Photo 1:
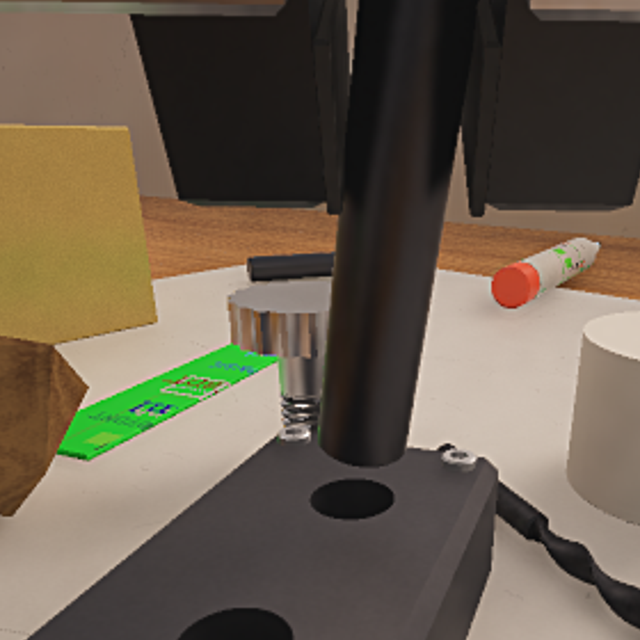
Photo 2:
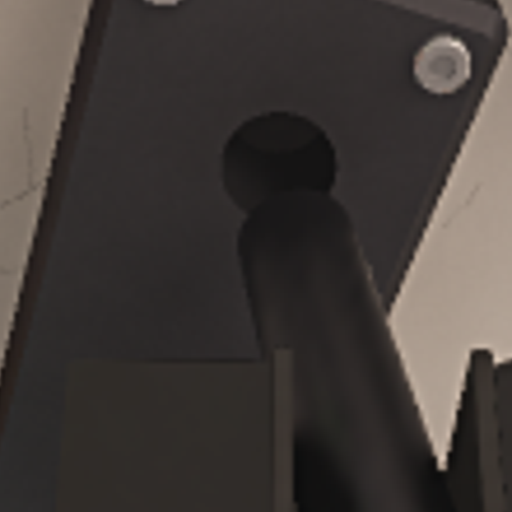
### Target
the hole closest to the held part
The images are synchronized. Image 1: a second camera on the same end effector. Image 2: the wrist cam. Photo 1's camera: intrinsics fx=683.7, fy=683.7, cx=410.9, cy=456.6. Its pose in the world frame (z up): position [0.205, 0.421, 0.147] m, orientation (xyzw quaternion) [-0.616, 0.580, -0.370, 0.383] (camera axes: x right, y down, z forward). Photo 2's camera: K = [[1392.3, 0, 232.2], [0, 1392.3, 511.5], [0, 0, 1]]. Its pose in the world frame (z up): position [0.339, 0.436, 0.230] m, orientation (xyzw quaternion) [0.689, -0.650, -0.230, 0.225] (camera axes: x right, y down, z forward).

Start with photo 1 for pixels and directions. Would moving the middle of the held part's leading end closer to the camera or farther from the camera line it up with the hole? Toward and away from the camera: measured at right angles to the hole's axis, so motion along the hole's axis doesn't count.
Farther

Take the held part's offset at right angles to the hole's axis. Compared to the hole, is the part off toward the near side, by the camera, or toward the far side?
Toward the near side, 3.2 mm.

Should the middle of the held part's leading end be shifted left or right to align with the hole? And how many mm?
1.3 mm left

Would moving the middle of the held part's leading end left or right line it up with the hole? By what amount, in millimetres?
1.3 mm left

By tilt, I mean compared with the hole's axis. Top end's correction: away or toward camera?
away

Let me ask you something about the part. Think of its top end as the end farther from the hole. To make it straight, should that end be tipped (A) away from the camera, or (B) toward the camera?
A

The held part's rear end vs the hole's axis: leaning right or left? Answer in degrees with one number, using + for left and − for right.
-8

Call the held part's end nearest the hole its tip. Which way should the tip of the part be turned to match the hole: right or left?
Right
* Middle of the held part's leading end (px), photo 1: (361, 446)
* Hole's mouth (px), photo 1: (352, 498)
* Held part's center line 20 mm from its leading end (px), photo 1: (382, 286)
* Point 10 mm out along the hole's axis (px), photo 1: (350, 428)
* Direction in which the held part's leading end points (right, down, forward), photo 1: [-0.15, 0.86, 0.48]
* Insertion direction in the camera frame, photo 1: [-0.01, 0.90, 0.43]
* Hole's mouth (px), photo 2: (278, 168)
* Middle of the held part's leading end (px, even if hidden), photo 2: (295, 240)
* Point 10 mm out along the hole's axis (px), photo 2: (278, 213)
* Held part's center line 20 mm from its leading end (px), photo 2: (331, 364)
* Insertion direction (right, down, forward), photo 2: [0.02, -0.61, 0.79]
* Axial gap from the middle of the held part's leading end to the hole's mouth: 9.0 mm
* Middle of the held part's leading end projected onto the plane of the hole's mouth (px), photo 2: (294, 198)
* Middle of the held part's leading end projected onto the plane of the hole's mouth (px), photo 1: (362, 510)

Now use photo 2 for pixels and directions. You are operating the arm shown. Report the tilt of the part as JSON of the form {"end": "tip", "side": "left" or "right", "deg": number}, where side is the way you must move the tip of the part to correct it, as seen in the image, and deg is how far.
{"end": "tip", "side": "right", "deg": 8}

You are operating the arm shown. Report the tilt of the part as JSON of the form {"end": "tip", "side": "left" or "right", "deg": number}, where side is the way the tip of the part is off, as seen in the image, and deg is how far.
{"end": "tip", "side": "left", "deg": 8}

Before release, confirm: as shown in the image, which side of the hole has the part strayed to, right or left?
Right

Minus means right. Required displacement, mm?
1.5 mm

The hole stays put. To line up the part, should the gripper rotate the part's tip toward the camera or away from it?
Rotate the tip 4° away from the camera.

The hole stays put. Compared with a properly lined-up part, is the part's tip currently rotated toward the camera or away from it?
The tip is rotated 4° toward the camera.
